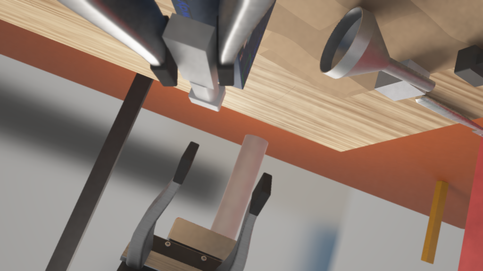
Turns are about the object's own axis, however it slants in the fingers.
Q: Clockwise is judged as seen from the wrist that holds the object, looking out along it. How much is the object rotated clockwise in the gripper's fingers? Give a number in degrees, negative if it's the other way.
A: 20.4
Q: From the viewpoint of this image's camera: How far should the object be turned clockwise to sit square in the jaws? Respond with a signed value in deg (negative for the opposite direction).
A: -20.4
